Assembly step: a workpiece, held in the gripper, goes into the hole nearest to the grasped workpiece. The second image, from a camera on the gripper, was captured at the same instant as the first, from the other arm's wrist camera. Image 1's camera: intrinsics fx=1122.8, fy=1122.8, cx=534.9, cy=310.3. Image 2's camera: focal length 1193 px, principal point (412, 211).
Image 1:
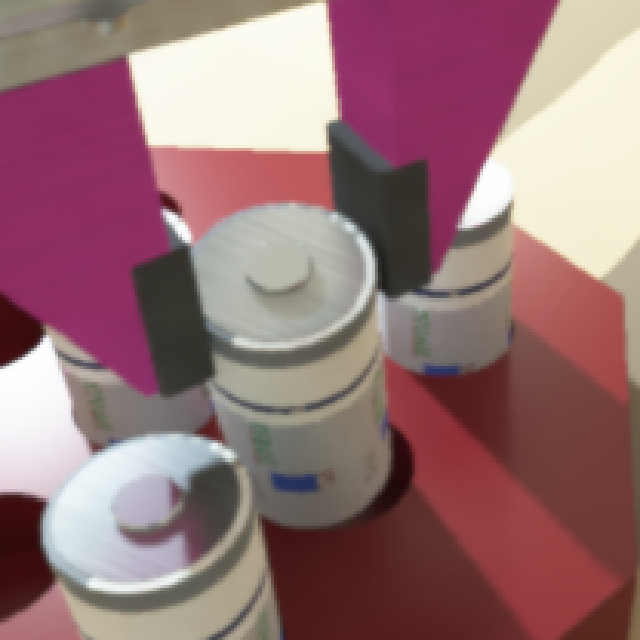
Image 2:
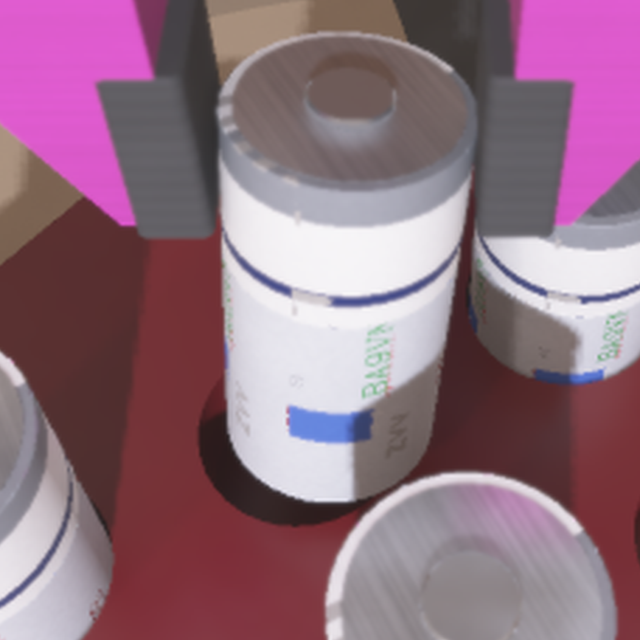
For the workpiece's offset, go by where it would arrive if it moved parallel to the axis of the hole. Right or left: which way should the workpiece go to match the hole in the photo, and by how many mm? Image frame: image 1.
Right, 3.8 mm

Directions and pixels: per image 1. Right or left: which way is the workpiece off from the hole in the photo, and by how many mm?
Left, 3.8 mm

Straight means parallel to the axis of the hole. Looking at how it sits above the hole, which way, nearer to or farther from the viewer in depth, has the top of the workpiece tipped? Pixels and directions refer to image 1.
Toward the viewer

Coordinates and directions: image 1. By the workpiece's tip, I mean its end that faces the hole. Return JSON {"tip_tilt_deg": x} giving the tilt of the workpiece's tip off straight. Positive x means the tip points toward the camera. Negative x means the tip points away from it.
{"tip_tilt_deg": -11}

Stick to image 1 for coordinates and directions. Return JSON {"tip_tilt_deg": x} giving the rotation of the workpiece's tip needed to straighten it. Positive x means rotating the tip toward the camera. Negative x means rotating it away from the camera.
{"tip_tilt_deg": 11}

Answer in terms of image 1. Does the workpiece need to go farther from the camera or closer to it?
Farther from the camera, by 1.0 mm.

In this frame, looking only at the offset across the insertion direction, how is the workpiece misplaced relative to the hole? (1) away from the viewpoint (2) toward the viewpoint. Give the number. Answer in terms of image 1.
2
